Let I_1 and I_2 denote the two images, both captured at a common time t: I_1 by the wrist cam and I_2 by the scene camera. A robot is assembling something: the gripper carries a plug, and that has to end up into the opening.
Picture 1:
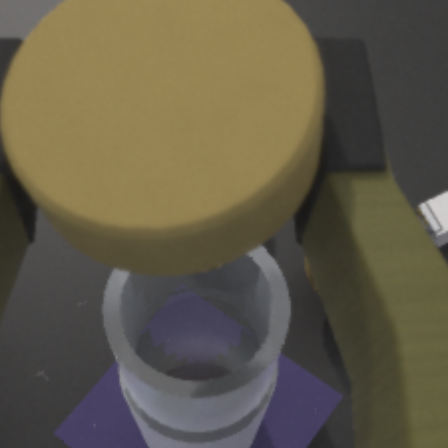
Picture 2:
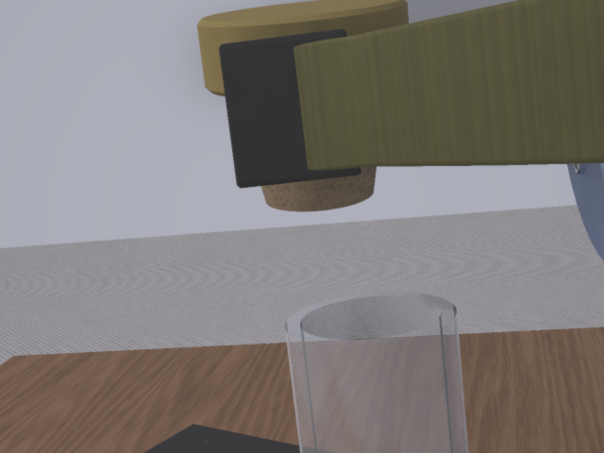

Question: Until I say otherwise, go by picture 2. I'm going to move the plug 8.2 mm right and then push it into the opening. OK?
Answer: Not yet. Swing the plug's upper end 6° to the far side, pivoting on its leading end. Then make that move, and slide it straight in.
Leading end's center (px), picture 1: (192, 210)
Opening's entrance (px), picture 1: (196, 306)
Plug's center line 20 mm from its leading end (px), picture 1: (177, 156)
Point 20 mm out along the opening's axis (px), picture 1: (195, 271)
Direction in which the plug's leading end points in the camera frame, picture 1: [0.15, 0.51, 0.85]
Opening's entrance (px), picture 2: (369, 316)
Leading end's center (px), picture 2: (319, 195)
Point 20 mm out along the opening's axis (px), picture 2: (361, 229)
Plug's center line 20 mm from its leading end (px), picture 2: (310, 105)
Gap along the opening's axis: 28.6 mm
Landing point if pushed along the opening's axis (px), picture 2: (333, 320)
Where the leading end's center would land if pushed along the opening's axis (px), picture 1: (194, 269)
